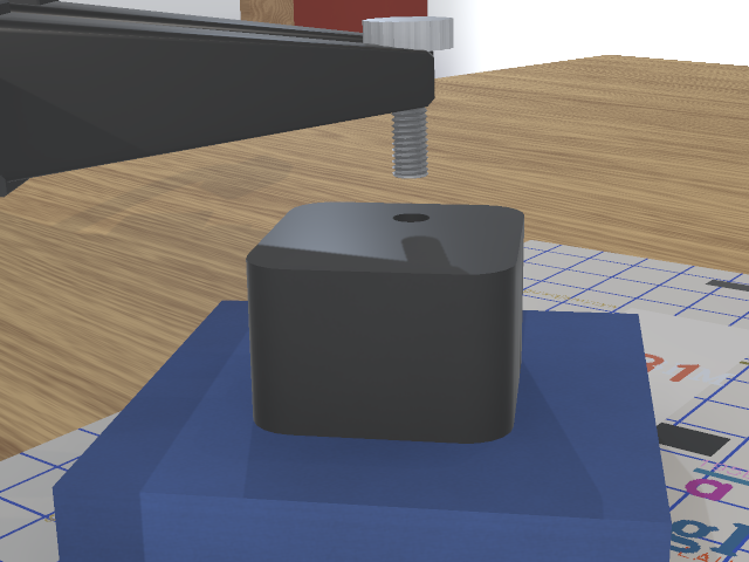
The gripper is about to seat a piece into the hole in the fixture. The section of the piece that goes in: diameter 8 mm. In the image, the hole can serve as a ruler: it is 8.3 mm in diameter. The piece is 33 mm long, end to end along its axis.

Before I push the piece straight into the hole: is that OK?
Yes. It's lined up and straight, so slide it straight in.
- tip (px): (410, 175)
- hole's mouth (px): (411, 217)
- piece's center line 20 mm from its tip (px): (408, 82)
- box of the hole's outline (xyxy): [392, 213, 430, 222]
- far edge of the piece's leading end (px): (410, 172)
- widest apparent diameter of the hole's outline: 37 px
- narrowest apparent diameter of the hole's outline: 9 px
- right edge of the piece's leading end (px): (428, 175)
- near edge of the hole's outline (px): (411, 222)
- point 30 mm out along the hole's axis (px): (410, 80)
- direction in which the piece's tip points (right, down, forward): [0.02, 0.97, 0.26]
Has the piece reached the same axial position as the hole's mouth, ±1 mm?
no
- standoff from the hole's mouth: 9.4 mm
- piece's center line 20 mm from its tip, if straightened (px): (410, 83)
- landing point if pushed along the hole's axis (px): (410, 217)
